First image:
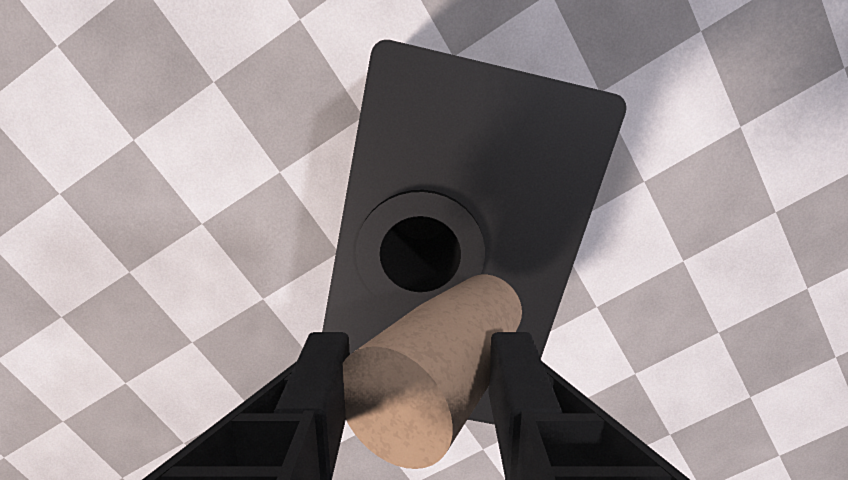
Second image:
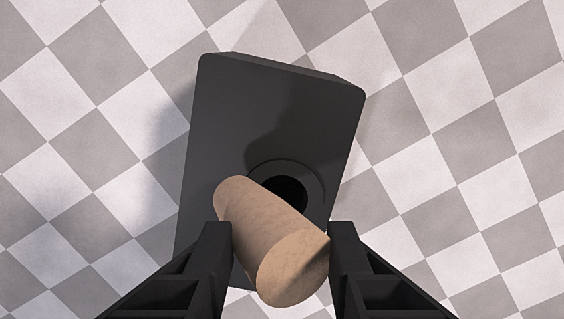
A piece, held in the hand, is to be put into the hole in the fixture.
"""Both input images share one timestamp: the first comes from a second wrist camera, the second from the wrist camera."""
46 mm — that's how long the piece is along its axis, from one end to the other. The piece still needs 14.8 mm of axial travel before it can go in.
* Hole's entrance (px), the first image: (420, 255)
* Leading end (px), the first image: (488, 307)
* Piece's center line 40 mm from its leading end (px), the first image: (408, 390)
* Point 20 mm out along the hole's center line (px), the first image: (419, 285)
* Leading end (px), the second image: (235, 197)
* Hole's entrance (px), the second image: (281, 199)
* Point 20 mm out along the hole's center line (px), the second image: (281, 223)
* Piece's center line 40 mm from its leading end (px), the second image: (286, 256)
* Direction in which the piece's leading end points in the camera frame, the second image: [-0.47, -0.31, 0.83]
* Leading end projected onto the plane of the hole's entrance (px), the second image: (240, 181)
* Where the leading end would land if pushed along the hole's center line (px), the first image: (482, 282)
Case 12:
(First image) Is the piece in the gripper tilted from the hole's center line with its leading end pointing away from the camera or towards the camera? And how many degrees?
Away, 5.6°
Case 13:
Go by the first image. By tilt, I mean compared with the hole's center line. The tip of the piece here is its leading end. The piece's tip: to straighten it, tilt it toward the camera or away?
Toward, by 5.6°.
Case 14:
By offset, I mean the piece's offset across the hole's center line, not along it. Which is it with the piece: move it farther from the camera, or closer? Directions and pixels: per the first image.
Move it closer to the camera, 10.5 mm.
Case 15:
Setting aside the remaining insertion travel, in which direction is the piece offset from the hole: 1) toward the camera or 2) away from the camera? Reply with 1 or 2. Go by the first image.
2
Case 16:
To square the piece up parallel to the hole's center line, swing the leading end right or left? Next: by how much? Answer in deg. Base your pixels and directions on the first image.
Left, 27.6°
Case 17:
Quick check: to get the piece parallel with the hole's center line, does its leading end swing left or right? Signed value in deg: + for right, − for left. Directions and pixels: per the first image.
-27.6
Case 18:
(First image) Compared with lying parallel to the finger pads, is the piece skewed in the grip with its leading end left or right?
Right
